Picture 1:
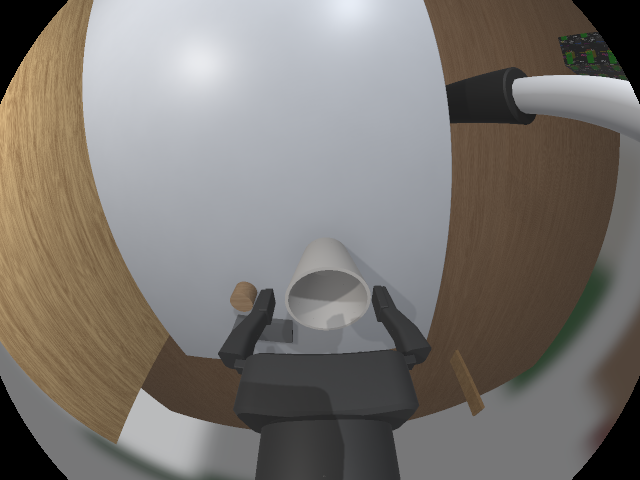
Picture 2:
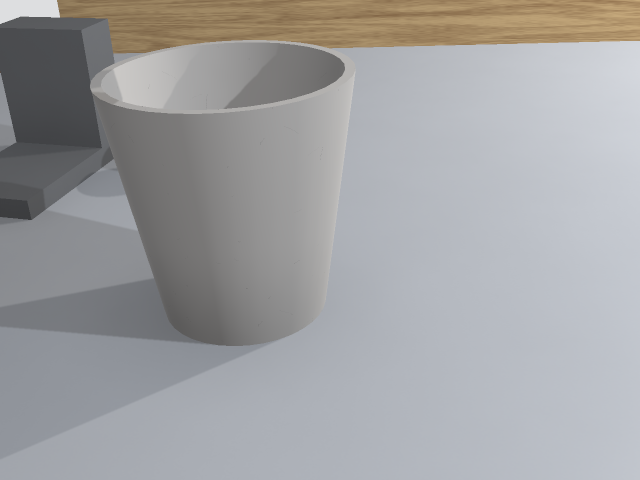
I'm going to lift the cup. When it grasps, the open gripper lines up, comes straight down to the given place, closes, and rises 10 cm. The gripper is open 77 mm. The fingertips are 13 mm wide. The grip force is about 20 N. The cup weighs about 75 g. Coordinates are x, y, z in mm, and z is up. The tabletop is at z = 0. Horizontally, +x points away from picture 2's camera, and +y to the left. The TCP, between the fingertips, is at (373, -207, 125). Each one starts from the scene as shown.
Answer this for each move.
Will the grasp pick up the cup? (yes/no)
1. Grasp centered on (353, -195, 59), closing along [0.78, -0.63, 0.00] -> no
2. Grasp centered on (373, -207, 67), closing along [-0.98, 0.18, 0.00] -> no
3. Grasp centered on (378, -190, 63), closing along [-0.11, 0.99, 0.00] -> yes
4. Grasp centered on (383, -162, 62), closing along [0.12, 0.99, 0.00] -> no
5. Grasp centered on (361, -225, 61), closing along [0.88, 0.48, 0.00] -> no
